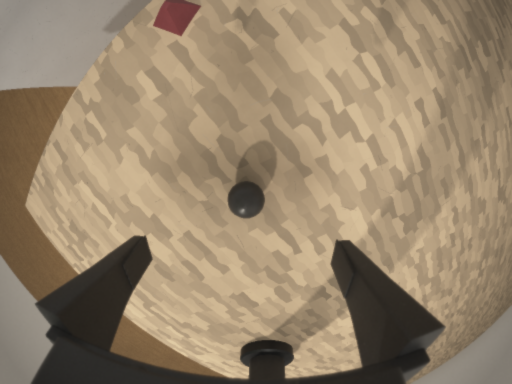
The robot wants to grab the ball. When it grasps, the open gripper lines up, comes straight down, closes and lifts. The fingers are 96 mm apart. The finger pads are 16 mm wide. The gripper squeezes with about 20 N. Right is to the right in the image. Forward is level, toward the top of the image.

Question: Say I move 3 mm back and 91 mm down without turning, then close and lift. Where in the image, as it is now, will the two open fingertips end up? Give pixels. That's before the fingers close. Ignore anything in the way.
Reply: (193, 191) and (301, 192)

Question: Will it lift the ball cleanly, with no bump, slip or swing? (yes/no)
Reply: yes
